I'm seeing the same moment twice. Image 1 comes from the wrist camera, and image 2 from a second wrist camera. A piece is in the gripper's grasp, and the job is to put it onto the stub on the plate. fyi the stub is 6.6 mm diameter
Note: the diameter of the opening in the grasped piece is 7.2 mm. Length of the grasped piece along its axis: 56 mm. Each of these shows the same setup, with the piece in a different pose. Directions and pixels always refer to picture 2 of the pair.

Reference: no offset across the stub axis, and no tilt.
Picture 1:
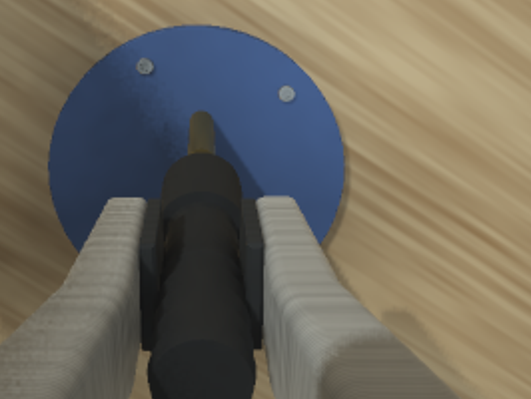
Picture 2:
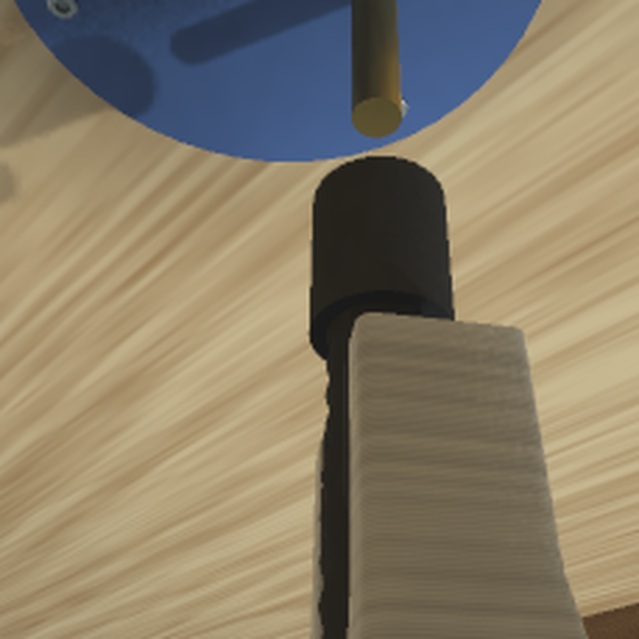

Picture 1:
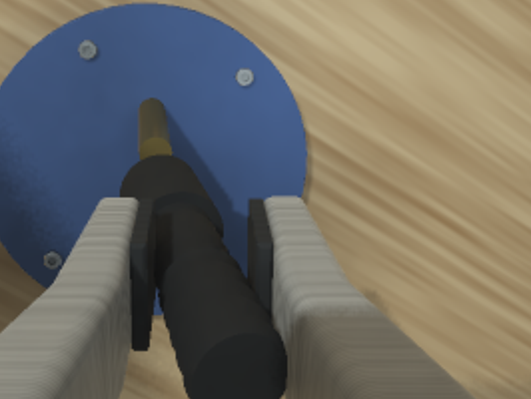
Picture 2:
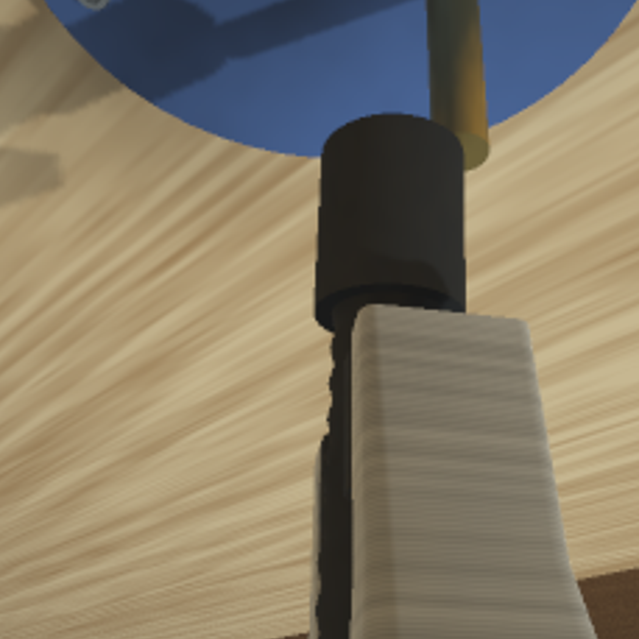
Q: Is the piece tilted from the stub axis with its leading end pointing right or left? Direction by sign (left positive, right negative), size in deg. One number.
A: -2
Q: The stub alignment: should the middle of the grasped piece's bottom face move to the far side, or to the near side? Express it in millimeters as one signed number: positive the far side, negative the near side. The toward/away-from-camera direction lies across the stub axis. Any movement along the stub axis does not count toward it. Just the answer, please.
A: 2
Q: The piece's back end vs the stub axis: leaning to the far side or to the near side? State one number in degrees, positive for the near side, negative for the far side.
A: -7
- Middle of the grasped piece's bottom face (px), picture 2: (392, 155)
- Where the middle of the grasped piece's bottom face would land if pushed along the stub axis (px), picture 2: (392, 147)

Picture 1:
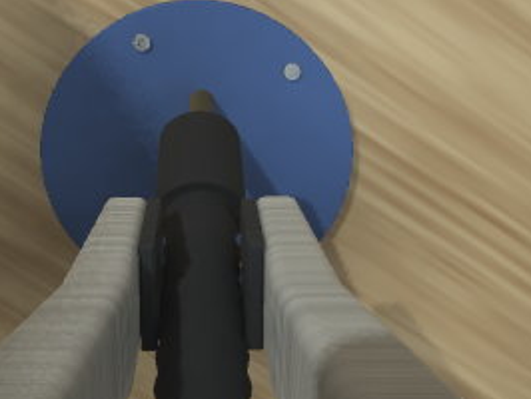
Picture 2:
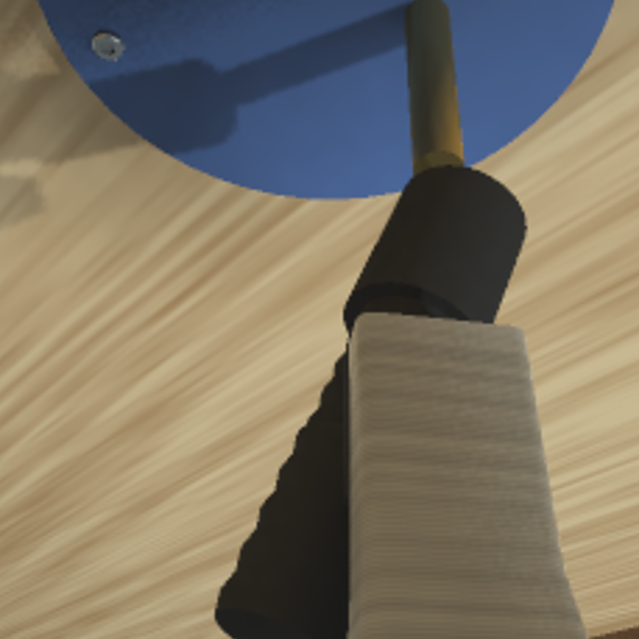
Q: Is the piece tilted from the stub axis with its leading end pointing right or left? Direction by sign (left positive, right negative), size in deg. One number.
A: -20
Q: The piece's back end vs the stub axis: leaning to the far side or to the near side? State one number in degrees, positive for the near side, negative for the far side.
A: 7
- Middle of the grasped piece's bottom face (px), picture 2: (462, 217)
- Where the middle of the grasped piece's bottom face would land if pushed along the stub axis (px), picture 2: (458, 170)

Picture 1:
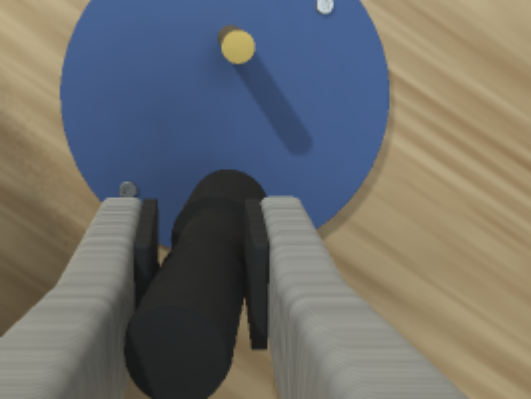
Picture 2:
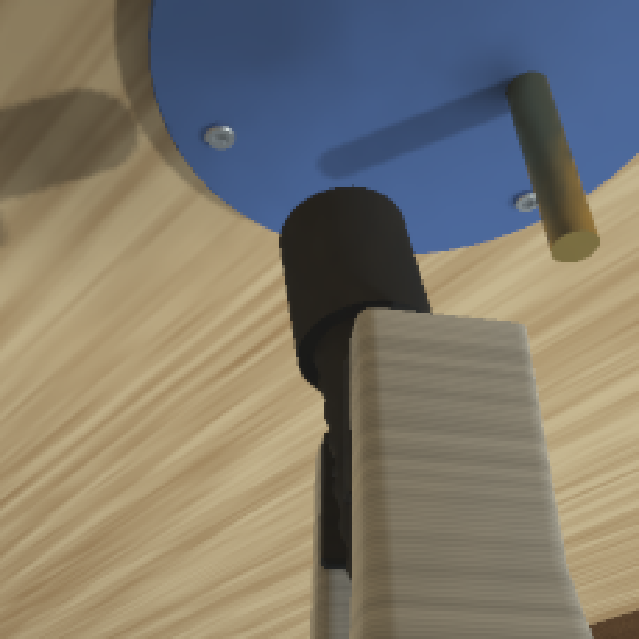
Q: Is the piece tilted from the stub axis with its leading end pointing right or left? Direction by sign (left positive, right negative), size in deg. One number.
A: 5
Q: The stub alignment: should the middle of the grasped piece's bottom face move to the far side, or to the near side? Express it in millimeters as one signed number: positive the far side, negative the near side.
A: 15
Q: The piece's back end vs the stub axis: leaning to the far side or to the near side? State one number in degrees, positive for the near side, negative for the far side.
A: 7
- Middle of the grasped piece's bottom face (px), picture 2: (342, 237)
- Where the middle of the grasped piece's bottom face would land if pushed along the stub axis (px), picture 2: (341, 228)

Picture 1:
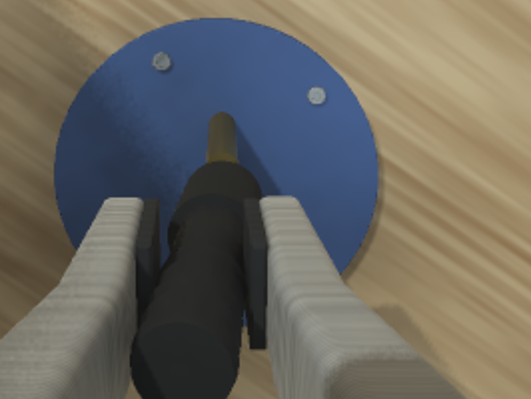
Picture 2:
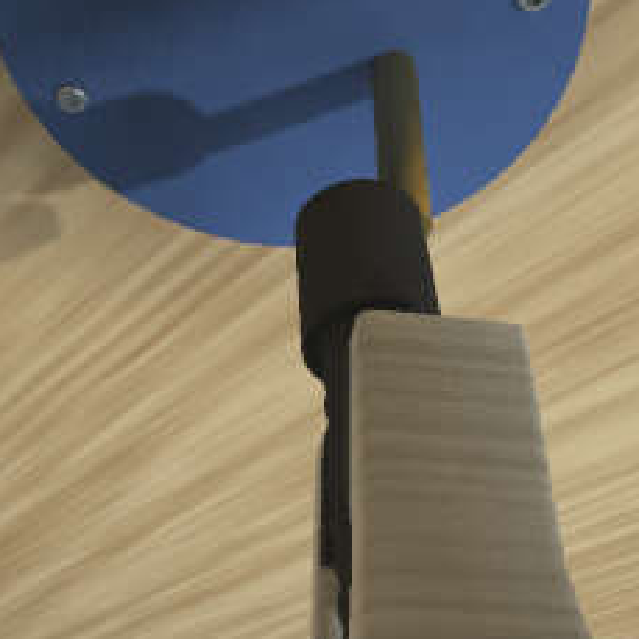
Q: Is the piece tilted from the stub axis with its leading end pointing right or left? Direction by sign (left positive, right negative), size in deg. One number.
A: 4
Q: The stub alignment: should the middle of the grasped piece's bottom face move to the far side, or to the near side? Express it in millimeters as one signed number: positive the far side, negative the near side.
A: 1
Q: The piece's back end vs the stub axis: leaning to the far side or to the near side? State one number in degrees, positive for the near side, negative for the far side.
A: 4
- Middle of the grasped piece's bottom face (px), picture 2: (358, 228)
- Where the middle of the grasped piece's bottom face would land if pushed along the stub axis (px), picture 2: (357, 223)

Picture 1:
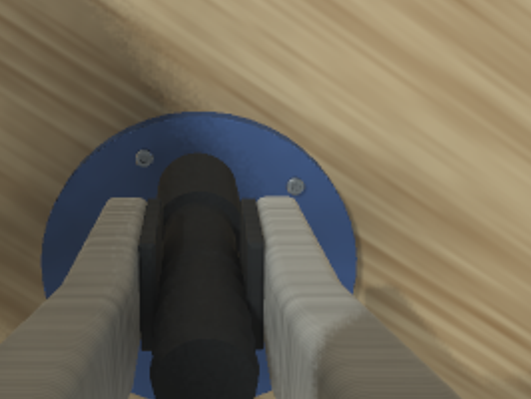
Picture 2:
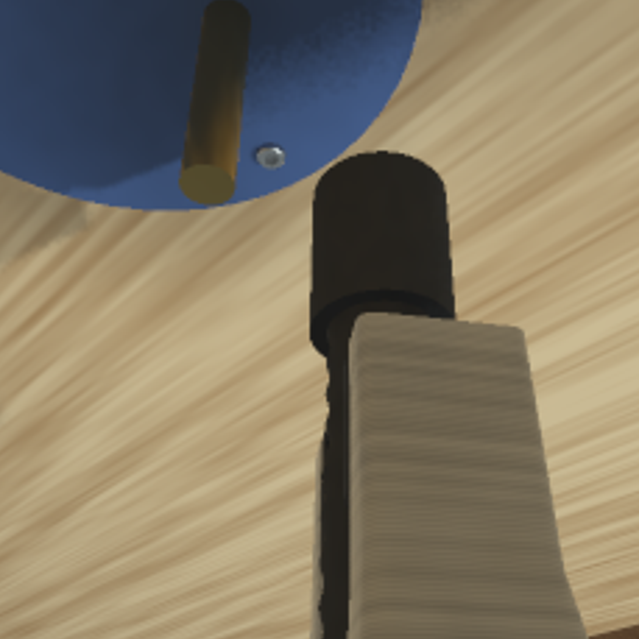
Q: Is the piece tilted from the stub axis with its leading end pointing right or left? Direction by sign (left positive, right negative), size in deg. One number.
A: 0
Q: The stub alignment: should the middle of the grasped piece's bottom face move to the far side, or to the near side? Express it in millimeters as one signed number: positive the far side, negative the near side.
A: 0
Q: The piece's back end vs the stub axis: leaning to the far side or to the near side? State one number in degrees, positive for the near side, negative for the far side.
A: -1
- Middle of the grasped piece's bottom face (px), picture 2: (379, 198)
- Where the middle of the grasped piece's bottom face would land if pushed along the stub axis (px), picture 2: (379, 196)
